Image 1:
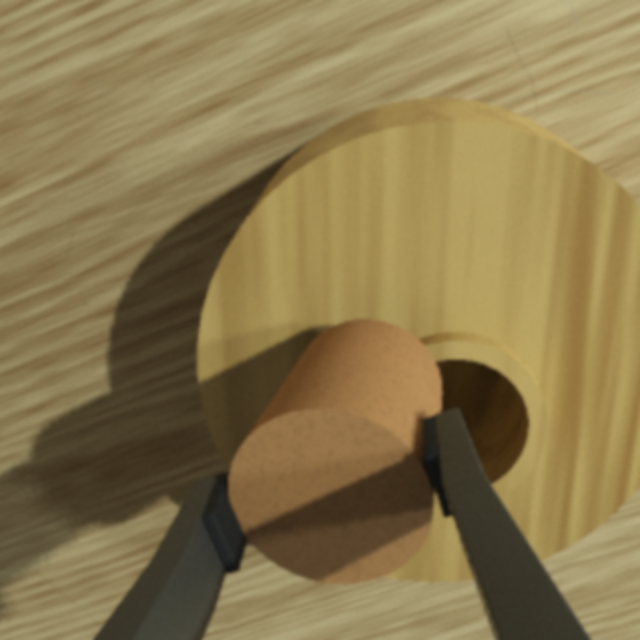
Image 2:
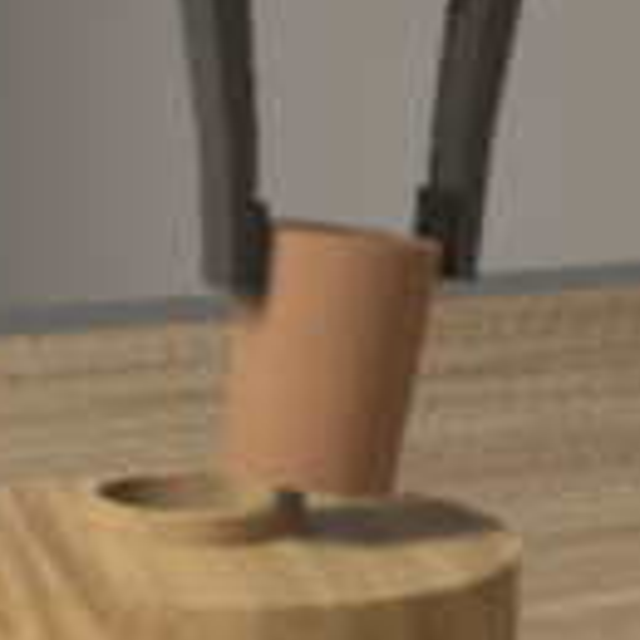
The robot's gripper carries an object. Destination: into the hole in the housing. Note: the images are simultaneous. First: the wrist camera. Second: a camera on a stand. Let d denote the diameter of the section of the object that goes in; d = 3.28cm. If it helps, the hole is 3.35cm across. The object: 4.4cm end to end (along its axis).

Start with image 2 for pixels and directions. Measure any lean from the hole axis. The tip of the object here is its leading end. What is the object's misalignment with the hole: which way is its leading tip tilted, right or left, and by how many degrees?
Left, 7 degrees
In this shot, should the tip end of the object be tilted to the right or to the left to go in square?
It should be tilted to the right.
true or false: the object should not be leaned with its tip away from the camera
false
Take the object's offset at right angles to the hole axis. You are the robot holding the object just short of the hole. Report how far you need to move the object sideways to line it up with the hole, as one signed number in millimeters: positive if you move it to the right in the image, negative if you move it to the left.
-20.4 mm
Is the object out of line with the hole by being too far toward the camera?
Yes
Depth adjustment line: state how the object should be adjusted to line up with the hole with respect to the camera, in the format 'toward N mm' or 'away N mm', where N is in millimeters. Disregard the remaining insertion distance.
away 8.4 mm
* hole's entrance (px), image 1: (453, 429)
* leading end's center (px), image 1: (369, 388)
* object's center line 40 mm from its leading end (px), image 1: (334, 488)
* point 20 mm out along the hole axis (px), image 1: (460, 472)
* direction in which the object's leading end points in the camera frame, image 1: [0.13, -0.50, 0.86]
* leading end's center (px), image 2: (305, 480)
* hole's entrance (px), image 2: (189, 492)
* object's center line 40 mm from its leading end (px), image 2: (339, 255)
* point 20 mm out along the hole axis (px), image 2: (191, 382)
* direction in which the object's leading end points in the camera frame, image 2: [-0.13, 0.98, 0.15]
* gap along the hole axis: 4.6 mm
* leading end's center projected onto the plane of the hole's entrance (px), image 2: (304, 505)
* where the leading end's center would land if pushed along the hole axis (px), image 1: (369, 379)
